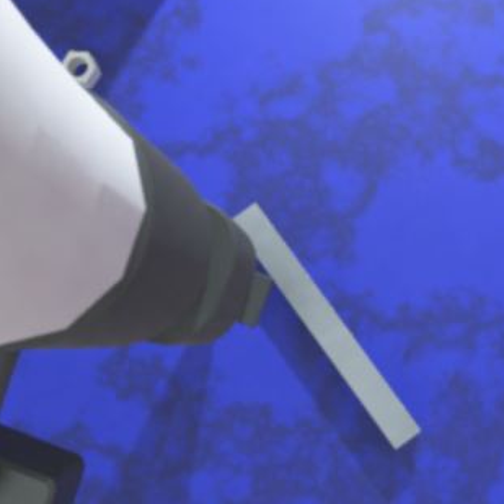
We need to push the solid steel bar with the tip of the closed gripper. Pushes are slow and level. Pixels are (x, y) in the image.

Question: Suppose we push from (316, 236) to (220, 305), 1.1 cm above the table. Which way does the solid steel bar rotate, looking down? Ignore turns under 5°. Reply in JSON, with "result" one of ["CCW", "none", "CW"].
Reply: {"result": "CCW"}
